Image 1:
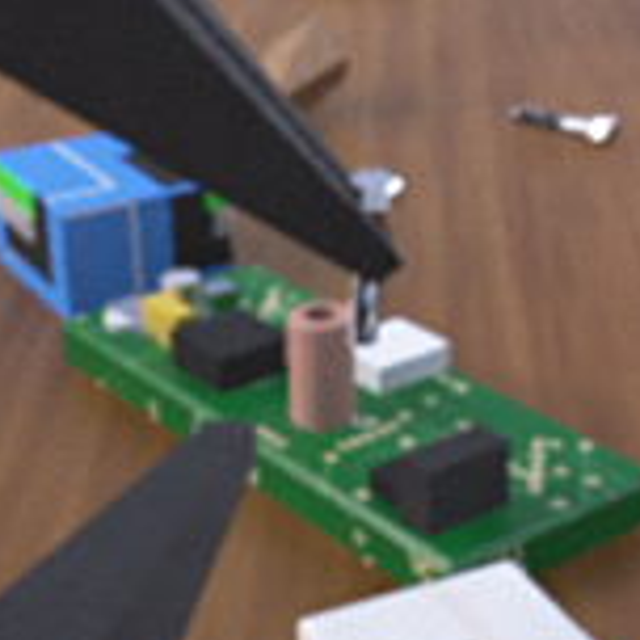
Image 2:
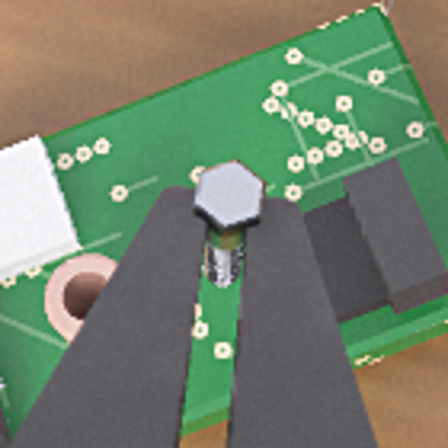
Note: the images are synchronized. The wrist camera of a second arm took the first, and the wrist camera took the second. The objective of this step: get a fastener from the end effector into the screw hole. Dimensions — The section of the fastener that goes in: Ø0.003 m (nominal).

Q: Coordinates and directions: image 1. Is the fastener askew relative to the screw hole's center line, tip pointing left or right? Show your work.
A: Tip at [364, 340]
10 mm back along its center line: [369, 256]
If it were straight, that would be at [362, 250]
The difference has a component of 6.3 px right
At about 9.97 px/mm, that's 6.3 / 9.97 = 0.6 mm
Its back end leans asin(0.6 / 10) = 3° that way, so its tip points left
Final answer: left
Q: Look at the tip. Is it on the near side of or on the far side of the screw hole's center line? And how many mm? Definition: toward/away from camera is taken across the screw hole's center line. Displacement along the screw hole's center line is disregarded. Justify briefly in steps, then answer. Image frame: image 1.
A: Image 1: tip at [364, 340], screw hole at [320, 313]
Image 2: tip at [222, 269], screw hole at [87, 296]
Let g be the gap along the axis, d the offset away from image 1's camera, and s the offset to the right in image 1
s ≈ 4.5 mm
In image 1 it looks -2.8 mm out along the axis: 0.91 g + 0.41 d - 0.01 s = -2.8
In image 2 it looks -5.0 mm out along the axis: 0.31 g + 0.78 d + 0.55 s = -5.0
Solving: g = 1.6 mm, d = -10.2 mm
Final answer: near side, 10.2 mm
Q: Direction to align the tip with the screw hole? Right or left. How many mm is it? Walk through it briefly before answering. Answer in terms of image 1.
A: Tip at [364, 340], screw hole at [320, 313]
Gap along the axis ≈ 1.5 mm
Pushed straight in, it lands at [364, 353]
Its miss has a component of 42.5 px right
Scale that way ≈ 9.44 px/mm
Offset = 42.5 / 9.44 = 4.5 mm
Final answer: left, 4.5 mm
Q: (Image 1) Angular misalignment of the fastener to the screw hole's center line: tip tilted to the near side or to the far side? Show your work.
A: If it were straight, the fastener would be seen about 65° from end-on
It's seen about 57° from end-on
Its back end leans 65 - 57 = 8° to the near side, so its tip points to the far side
Final answer: far side
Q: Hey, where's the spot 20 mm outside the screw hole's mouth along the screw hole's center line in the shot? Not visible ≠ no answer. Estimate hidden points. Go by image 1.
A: [315, 138]
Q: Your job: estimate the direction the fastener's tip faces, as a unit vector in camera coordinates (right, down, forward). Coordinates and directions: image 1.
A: [-0.09, 0.83, 0.55]
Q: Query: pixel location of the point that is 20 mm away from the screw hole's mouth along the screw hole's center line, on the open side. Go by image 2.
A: [31, 226]
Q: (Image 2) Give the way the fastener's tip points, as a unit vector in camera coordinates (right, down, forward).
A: [0.02, 0.37, 0.93]
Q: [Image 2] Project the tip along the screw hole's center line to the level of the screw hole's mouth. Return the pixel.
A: [224, 274]
